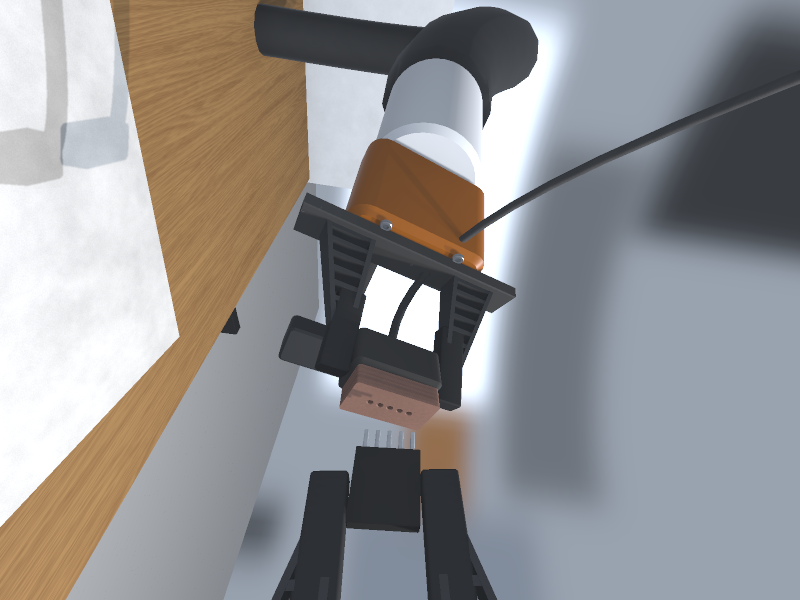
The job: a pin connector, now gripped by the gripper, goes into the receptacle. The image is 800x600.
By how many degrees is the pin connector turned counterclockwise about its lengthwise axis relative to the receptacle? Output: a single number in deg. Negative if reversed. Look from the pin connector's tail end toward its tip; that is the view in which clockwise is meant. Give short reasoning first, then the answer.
Across its tip, its midline runs from [364, 430] to [414, 433]
Matched to the receptacle, that would run from [367, 424] to [411, 438]
So it's rolled about 26° counterclockwise
=> 26
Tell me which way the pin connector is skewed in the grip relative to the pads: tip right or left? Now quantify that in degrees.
Right, 4 deg
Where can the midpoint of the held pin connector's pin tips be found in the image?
[389, 431]
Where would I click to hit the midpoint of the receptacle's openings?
[389, 408]
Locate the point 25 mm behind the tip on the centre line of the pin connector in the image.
[383, 522]
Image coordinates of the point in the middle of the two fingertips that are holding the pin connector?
[384, 475]
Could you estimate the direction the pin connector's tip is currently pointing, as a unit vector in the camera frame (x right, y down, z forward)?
[0.05, -0.62, 0.78]
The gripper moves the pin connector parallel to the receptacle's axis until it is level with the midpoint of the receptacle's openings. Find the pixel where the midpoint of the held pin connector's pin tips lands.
[390, 408]
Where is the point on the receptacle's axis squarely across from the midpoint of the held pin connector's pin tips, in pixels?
[389, 431]
